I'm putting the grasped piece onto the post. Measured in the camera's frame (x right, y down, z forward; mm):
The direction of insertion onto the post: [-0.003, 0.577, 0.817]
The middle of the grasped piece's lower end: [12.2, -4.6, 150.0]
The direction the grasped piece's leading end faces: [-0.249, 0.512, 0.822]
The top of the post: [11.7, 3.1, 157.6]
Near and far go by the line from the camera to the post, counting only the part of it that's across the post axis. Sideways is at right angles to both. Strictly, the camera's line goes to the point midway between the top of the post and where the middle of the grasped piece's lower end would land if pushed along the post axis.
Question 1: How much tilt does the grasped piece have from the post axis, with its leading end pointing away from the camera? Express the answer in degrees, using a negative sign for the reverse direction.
+1.3
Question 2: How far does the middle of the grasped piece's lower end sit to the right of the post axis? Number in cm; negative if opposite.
+0.02
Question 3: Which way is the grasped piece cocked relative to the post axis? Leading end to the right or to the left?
Left
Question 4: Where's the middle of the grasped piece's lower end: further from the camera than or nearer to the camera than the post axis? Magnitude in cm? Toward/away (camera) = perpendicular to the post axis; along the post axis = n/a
Further, 0.20 cm
